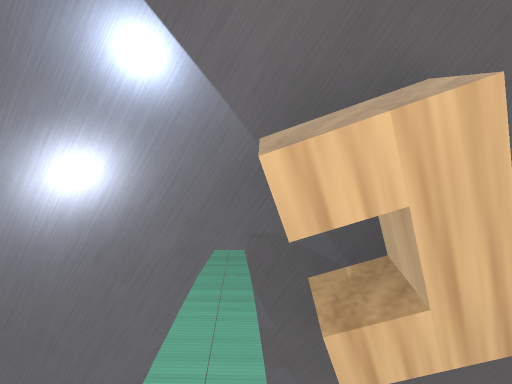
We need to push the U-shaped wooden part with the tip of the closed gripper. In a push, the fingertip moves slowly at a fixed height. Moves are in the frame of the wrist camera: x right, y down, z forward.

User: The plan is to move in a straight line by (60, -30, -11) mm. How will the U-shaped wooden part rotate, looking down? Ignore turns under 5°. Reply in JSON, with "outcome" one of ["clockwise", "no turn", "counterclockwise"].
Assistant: {"outcome": "clockwise"}

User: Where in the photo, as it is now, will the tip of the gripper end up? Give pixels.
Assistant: (439, 169)

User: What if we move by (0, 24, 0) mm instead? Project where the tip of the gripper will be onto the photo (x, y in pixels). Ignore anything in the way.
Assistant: (231, 337)

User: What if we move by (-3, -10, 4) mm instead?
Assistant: (224, 230)

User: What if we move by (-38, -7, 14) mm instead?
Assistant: (131, 235)

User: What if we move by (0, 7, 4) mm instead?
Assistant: (232, 282)
